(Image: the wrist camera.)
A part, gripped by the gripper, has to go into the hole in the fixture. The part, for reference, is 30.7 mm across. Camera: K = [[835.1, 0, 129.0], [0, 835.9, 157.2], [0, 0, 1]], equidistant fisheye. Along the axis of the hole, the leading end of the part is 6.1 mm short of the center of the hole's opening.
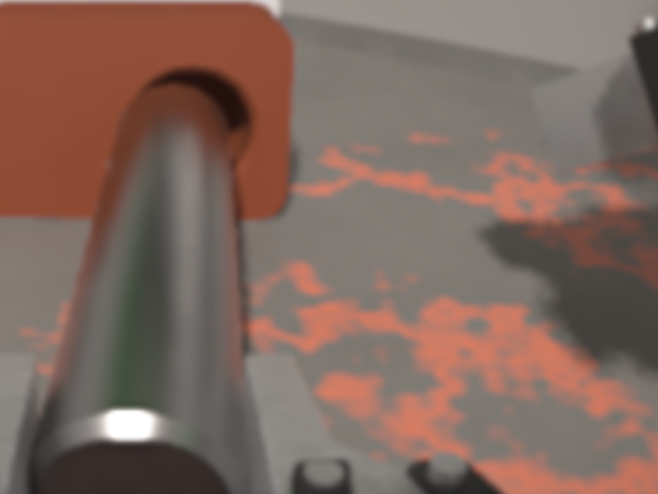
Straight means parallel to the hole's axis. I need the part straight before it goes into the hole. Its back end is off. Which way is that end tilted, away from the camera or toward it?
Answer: Away from the camera.
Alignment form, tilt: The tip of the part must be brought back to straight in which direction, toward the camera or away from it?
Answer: The tip must be brought back 4° away from the camera.
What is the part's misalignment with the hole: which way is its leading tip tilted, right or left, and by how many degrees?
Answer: Right, 3 degrees
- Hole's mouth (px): (192, 131)
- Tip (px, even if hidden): (172, 135)
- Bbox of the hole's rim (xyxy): [133, 73, 252, 186]
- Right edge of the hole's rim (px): (252, 128)
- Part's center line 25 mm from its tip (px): (169, 174)
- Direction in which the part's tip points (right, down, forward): [0.08, -0.40, 0.91]
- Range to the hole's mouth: 23.3 cm
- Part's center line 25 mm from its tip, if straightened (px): (173, 167)
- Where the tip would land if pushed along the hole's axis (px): (172, 129)
